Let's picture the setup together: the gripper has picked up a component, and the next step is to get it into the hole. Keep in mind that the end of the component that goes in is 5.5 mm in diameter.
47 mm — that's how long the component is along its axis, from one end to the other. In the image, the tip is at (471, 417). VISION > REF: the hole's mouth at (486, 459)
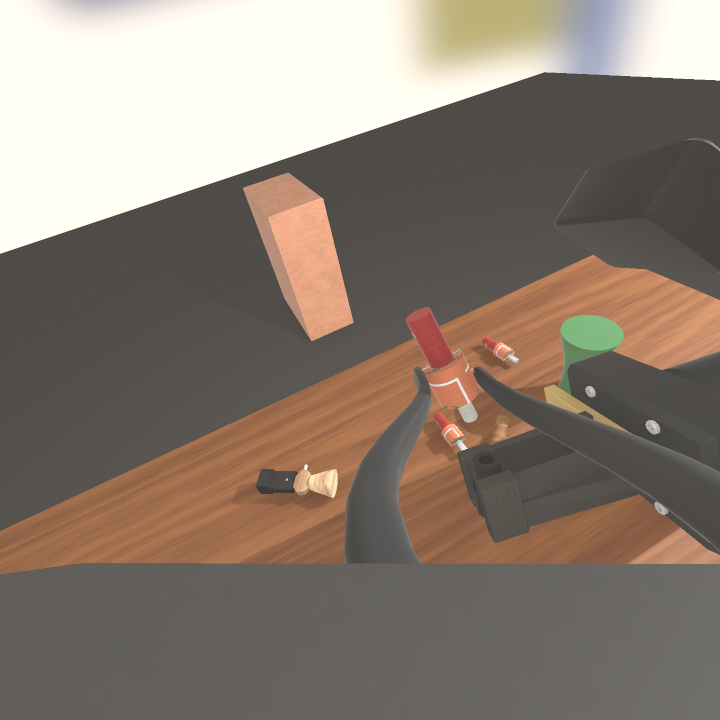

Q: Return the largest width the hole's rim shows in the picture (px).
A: 17
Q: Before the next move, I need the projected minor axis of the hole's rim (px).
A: 9
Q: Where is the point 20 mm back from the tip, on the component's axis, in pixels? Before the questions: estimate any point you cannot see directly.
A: (449, 376)
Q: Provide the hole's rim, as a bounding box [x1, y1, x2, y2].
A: [478, 454, 494, 464]
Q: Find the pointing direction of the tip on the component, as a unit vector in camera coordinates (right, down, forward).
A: [0.49, 0.80, 0.35]
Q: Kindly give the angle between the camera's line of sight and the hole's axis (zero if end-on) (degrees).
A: 56
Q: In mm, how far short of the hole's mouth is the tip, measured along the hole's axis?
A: 19.5 mm
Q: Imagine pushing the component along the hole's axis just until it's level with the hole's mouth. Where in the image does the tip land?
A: (478, 460)
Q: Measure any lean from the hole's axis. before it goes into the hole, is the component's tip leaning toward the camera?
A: no
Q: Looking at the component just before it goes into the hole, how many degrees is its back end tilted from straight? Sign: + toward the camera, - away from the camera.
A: +8°
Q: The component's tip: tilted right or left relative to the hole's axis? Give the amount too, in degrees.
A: 14° right
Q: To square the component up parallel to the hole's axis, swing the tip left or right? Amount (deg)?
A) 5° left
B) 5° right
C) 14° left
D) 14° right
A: C
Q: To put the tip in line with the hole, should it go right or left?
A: right
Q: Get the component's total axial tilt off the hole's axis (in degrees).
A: 16
